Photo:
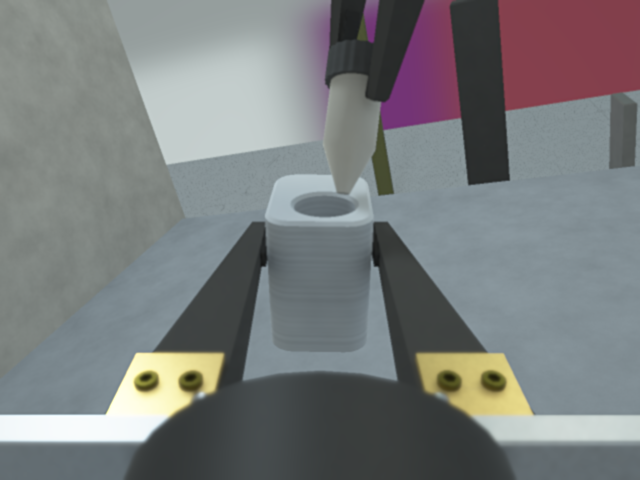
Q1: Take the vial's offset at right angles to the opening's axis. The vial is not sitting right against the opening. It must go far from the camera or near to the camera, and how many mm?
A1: Near to the camera, by 1.2 mm.
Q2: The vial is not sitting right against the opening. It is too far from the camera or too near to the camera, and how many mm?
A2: Too far from the camera, by 1.2 mm.
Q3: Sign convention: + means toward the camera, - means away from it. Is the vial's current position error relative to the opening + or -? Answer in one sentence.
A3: The error is -.
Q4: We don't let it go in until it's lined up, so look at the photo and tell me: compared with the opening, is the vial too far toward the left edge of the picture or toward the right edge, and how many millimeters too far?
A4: Toward the right edge, 5.6 mm
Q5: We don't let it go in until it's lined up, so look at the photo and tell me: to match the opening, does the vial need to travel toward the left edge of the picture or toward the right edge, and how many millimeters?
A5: Toward the left edge, 5.6 mm
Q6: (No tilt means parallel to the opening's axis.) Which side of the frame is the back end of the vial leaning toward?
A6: Right
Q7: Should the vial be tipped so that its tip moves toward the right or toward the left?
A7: Its tip should move toward the right.
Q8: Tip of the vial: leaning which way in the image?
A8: Left
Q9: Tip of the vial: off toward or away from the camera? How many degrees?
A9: Toward, 33°
